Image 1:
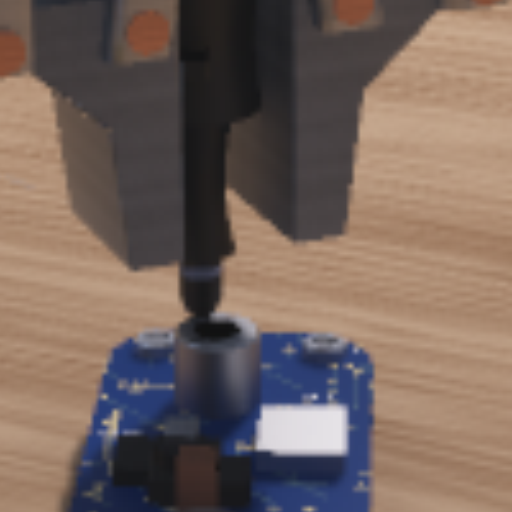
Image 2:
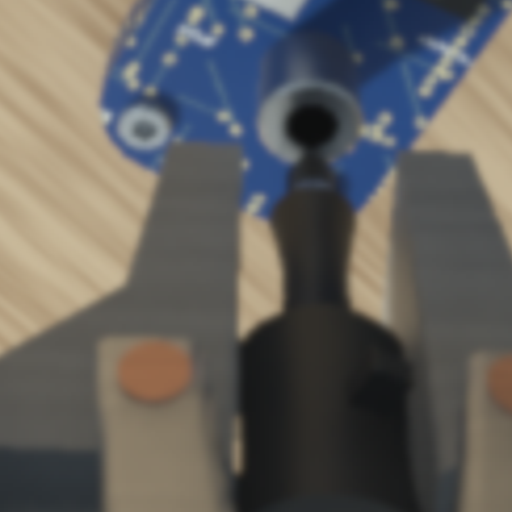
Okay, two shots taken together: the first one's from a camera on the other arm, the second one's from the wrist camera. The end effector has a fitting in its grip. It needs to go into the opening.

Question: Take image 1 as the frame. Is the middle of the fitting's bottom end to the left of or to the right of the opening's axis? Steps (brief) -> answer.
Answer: Tip at (201, 311), opening at (217, 329)
Gap along the axis ≈ 0.4 mm
Pushed straight in, it lands at (201, 315)
Its miss has a component of 15.7 px to the left
Scale that way ≈ 9.21 px/mm
Offset = 15.7 / 9.21 = 1.7 mm
So: left

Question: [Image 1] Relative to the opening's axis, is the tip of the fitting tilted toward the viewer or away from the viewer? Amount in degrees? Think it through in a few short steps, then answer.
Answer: If it were straight, the fitting would be seen about 66° from end-on
It's seen about 66° from end-on
Its back end leans 66 - 66 = 0°
So: 0°

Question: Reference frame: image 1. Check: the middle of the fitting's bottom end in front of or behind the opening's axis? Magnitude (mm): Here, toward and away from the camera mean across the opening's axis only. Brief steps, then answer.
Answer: Image 1: tip at (201, 311), opening at (217, 329)
Image 2: tip at (310, 166), opening at (310, 126)
Let g be the gap along the axis, d the offset away from image 1's camera, and s the offset to the right in image 1
s ≈ -1.7 mm
In image 1 it looks 2.0 mm out along the axis: 0.91 g + 0.42 d = 2.0
In image 2 it looks -0.2 mm across the axis (right is positive): -0.46 d - 0.89 s = -0.2
Solving: g = 0.5 mm, d = 3.7 mm
So: behind, 3.7 mm
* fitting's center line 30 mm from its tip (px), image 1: (197, 52)
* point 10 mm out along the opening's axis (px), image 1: (216, 244)
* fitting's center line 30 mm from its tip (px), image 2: (323, 437)
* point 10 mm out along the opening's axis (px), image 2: (314, 199)
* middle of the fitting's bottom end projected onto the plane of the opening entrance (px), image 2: (310, 162)
